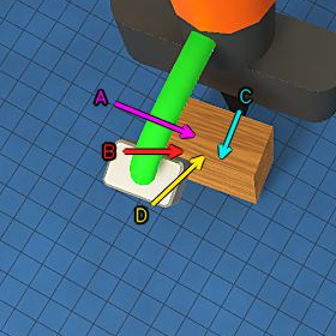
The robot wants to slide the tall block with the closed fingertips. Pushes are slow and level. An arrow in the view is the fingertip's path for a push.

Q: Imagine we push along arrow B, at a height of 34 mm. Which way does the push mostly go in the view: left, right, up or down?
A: right

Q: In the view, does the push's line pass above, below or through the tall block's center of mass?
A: Through it

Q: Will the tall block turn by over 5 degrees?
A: No.
